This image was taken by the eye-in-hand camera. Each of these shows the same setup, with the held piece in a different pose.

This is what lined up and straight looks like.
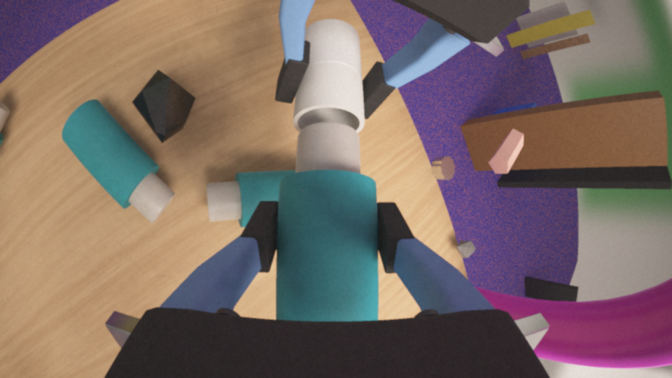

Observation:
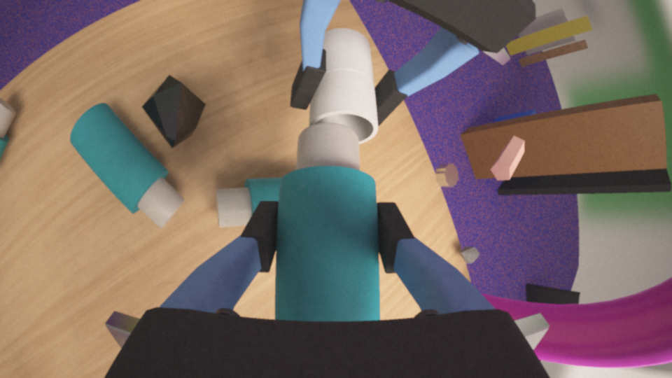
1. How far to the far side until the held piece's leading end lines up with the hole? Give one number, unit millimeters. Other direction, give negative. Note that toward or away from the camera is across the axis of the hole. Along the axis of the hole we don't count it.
1
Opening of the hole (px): (343, 130)
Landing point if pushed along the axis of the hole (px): (328, 129)

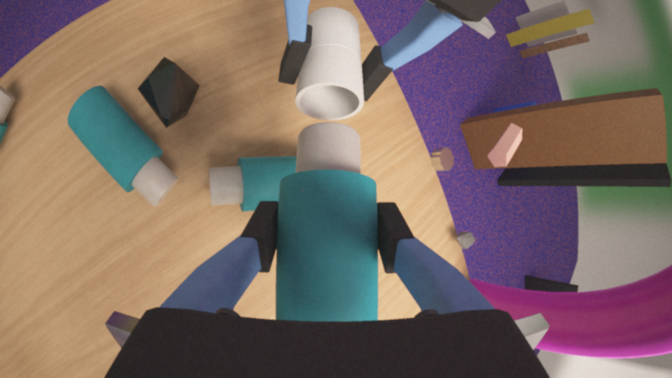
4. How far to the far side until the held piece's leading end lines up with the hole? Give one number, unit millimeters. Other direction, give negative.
0
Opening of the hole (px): (329, 103)
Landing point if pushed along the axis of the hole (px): (329, 103)

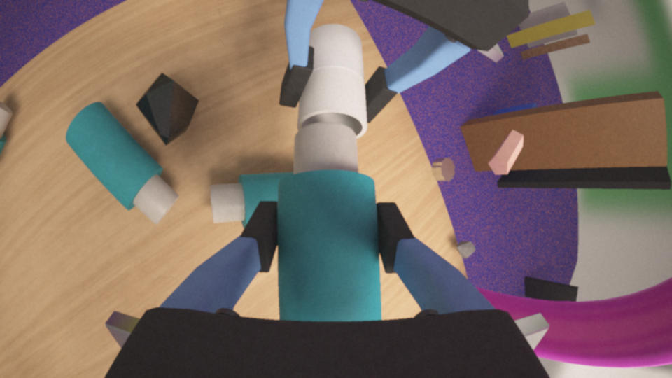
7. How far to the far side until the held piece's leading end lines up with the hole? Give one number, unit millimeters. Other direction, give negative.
3
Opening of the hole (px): (332, 128)
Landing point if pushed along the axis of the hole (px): (325, 125)

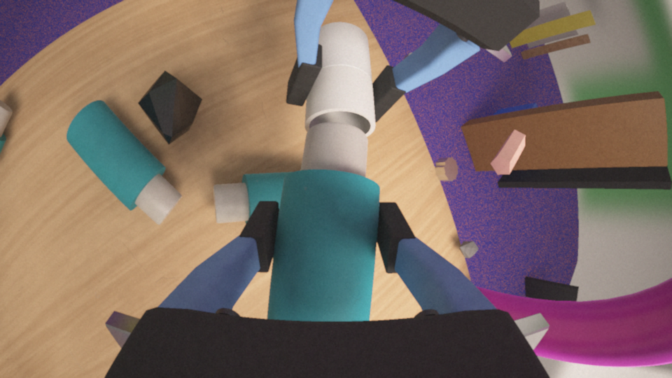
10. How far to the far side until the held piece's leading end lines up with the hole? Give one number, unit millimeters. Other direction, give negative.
2
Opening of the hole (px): (340, 127)
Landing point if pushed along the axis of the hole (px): (337, 125)

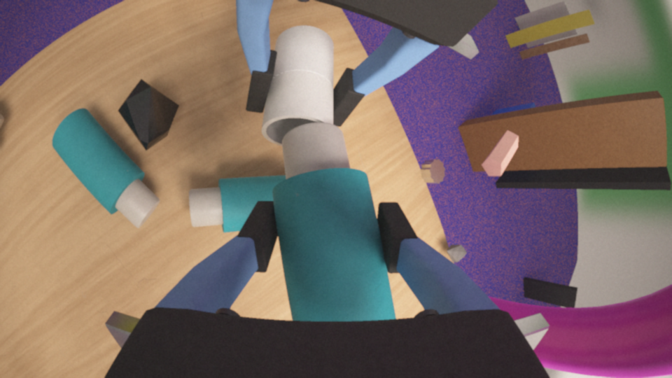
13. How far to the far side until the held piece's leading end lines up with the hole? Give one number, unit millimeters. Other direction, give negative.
2
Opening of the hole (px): (297, 133)
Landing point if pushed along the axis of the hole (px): (312, 132)

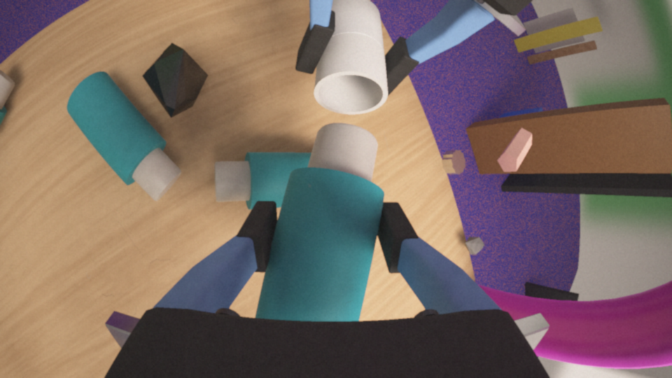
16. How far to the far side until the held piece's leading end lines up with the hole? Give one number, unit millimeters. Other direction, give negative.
-10
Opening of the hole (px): (350, 95)
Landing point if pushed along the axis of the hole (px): (348, 107)

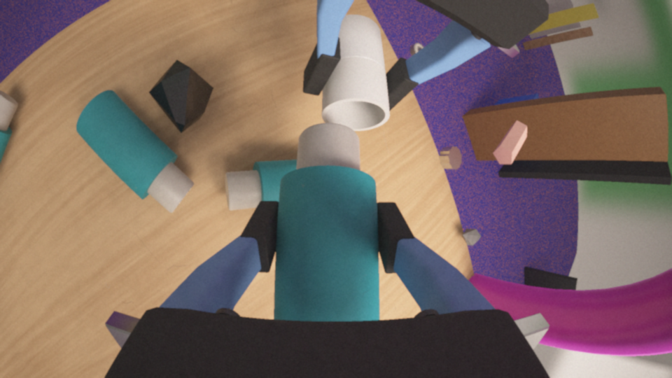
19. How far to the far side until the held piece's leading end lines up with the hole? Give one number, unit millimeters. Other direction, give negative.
1
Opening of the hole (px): (355, 116)
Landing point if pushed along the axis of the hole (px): (329, 115)
